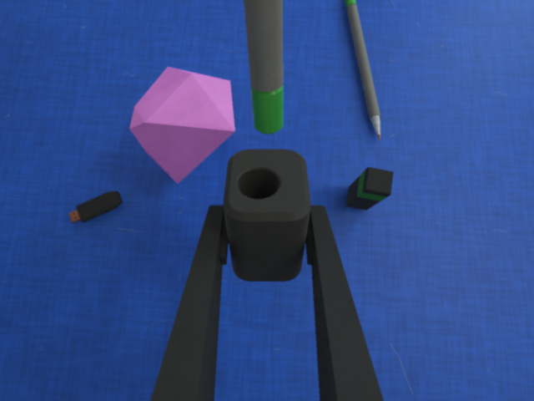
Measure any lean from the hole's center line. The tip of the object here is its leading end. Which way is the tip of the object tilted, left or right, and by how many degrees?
Right, 2.2 degrees

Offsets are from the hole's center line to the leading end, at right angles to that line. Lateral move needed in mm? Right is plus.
-3.5 mm

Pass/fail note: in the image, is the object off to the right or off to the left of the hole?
Off to the right

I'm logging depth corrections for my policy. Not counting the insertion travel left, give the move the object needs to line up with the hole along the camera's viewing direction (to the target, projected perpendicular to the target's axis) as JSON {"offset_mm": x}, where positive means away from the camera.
{"offset_mm": 3.8}

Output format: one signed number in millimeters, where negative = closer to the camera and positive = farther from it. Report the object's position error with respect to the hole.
-3.8

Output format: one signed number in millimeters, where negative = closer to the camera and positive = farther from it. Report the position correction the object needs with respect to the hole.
3.8
